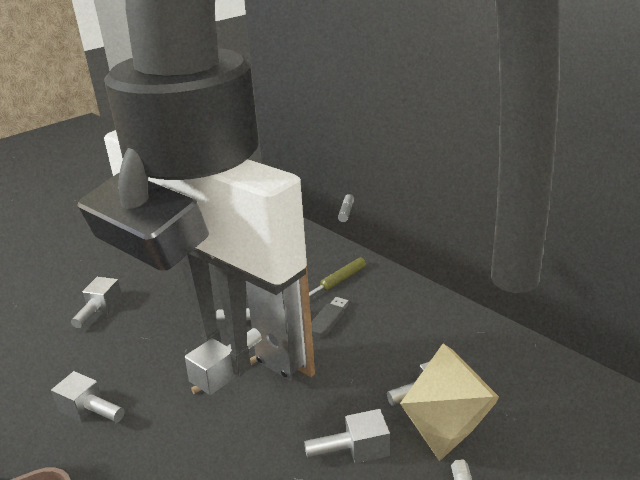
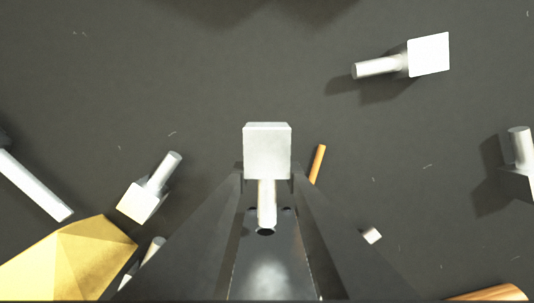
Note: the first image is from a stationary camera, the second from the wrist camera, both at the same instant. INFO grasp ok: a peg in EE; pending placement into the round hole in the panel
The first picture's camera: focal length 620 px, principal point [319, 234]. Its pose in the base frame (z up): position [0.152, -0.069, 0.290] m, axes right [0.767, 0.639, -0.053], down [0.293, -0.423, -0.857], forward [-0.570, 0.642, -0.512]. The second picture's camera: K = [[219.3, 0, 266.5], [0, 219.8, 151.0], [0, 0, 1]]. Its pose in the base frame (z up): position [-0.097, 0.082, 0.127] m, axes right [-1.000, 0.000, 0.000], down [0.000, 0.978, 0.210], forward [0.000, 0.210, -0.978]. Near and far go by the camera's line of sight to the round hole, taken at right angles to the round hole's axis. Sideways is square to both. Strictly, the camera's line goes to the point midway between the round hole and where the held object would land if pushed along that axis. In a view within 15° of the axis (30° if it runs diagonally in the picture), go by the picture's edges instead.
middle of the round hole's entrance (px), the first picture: [272, 340]
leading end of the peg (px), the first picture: [256, 334]
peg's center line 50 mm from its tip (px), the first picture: [198, 374]
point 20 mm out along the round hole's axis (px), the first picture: [252, 356]
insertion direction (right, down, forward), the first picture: [0.64, -0.42, 0.64]
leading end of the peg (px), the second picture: [266, 222]
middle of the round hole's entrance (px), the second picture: [265, 230]
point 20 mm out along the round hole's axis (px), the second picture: [265, 199]
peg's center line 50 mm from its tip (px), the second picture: [267, 127]
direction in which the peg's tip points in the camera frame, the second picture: [0.00, 0.97, 0.25]
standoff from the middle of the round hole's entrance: 13.1 mm
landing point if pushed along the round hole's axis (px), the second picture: [266, 244]
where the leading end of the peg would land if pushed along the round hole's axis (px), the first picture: [269, 324]

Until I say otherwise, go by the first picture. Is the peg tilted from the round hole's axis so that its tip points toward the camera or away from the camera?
away

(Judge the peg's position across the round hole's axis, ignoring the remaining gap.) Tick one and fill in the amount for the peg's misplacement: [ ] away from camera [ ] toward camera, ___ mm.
Toward camera, 9.6 mm

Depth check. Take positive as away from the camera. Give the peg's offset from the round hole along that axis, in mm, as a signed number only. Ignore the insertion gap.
-9.6

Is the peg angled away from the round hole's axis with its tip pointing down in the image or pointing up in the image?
down

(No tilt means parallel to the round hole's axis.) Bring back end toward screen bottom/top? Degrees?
Toward screen bottom, 2°

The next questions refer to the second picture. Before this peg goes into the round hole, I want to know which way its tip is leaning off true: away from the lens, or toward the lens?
Away from the lens
